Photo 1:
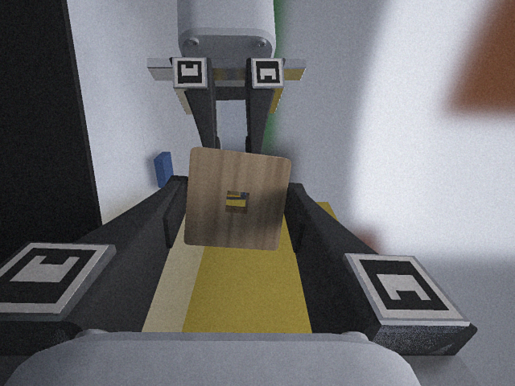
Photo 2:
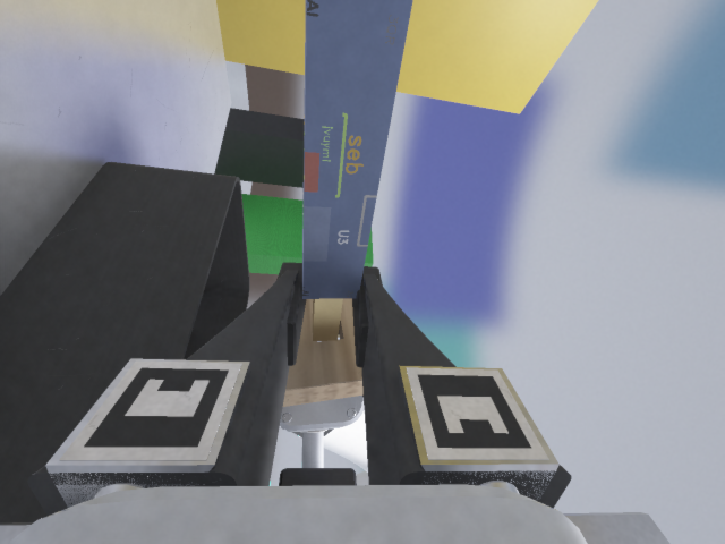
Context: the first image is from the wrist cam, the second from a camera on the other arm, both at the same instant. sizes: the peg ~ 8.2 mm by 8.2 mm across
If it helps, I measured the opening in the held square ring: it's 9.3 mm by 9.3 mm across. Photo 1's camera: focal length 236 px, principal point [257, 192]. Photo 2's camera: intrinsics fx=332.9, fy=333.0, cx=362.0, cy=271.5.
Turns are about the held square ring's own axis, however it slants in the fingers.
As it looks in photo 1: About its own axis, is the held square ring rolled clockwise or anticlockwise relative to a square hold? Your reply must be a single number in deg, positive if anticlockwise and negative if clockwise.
-3
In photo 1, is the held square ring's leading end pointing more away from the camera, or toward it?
Away
